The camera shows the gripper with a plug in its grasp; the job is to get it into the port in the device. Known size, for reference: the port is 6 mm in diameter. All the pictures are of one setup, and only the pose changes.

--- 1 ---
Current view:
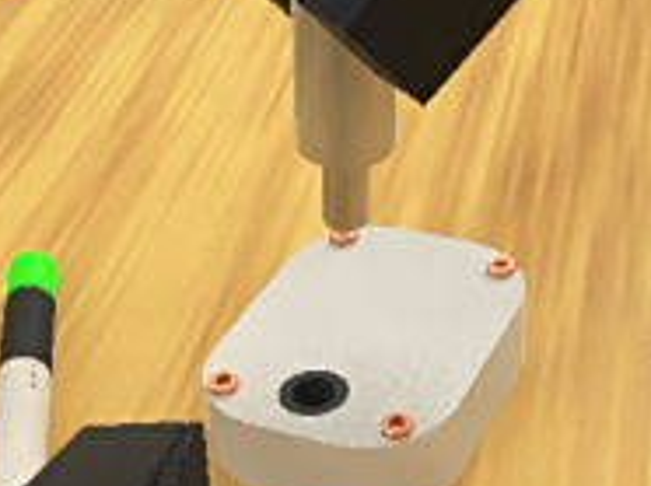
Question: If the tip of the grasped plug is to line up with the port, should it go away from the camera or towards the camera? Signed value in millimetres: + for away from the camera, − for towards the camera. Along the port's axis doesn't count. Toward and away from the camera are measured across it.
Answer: 2
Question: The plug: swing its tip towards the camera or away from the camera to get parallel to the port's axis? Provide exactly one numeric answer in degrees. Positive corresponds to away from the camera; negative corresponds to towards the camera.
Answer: -2
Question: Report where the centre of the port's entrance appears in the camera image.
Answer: [313, 392]
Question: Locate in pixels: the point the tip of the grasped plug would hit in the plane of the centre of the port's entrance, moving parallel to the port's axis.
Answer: [363, 395]

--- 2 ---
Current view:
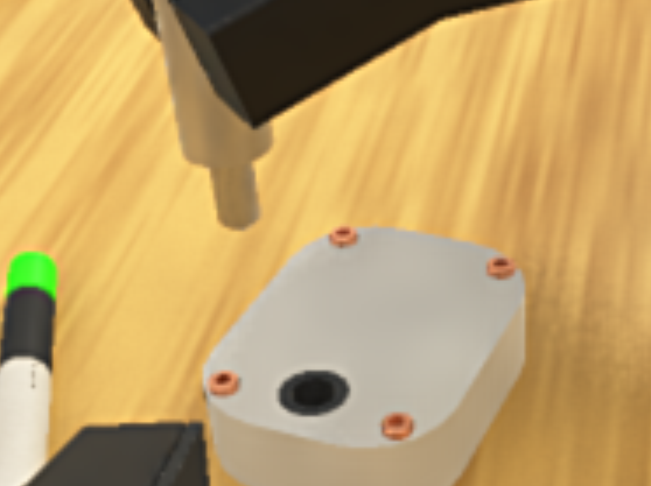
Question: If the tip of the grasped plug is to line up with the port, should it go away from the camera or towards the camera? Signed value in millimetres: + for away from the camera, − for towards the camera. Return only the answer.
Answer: -8
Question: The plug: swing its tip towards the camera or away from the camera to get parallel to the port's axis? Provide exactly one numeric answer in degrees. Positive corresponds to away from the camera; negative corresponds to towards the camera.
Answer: 1
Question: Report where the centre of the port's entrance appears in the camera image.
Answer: [313, 392]
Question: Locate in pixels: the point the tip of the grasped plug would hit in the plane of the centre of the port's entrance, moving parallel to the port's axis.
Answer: [262, 360]

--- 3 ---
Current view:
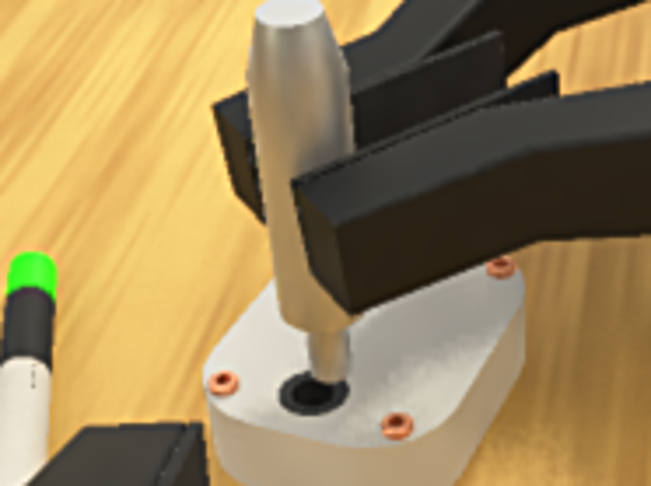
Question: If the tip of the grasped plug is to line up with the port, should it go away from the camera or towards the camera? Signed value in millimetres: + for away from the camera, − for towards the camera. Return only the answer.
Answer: 1
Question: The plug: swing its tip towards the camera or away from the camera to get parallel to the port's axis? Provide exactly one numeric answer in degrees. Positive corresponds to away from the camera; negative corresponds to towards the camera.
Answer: 0
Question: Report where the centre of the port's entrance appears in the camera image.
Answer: [313, 392]
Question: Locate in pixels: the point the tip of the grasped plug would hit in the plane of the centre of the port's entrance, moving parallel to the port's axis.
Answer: [334, 396]

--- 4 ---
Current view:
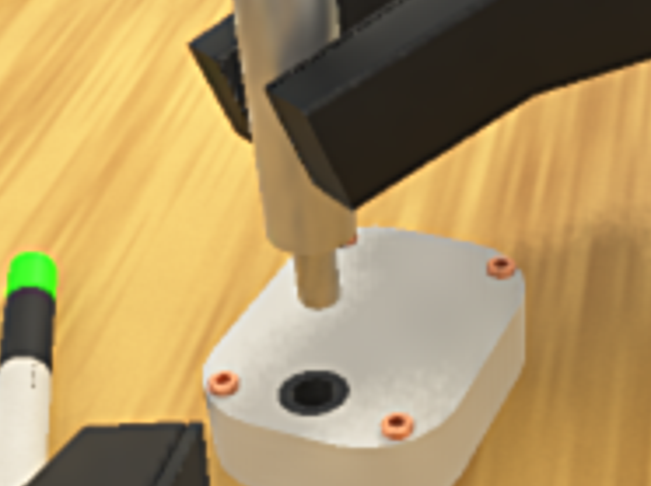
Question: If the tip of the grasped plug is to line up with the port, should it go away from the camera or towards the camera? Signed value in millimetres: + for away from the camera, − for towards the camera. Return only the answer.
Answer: -2
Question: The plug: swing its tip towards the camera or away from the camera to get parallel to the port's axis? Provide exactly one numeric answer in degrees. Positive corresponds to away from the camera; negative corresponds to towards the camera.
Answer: 0
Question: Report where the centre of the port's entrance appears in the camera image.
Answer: [313, 392]
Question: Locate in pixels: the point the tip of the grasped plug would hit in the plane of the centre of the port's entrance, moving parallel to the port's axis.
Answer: [329, 379]
